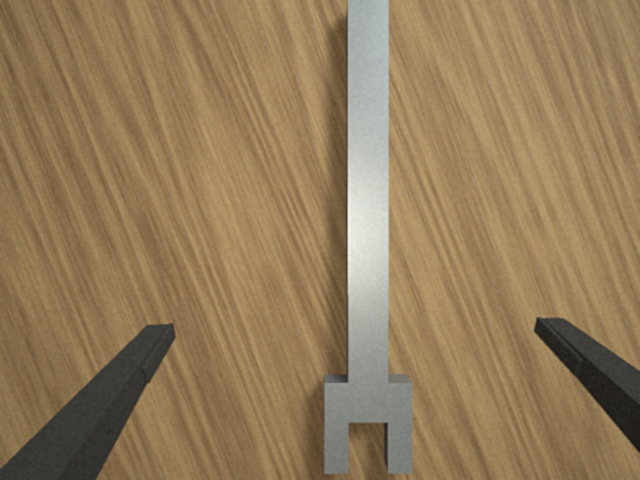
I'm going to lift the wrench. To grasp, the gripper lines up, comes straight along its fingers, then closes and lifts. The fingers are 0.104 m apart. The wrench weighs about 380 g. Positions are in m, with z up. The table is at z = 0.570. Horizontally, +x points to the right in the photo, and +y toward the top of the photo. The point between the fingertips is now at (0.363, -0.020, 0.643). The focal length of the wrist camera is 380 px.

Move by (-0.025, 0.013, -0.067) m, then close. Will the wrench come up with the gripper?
Yes

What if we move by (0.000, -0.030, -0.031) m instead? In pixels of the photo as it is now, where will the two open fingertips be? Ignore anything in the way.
(207, 388) and (486, 383)

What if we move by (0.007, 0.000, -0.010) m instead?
(210, 321) and (539, 316)

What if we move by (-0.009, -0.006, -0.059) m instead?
(204, 309) and (439, 305)

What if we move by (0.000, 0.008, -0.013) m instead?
(190, 294) and (511, 289)

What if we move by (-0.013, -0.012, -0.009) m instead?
(143, 360) and (476, 355)

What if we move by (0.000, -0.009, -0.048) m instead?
(219, 322) and (468, 318)

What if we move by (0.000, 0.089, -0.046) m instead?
(216, 82) and (472, 78)
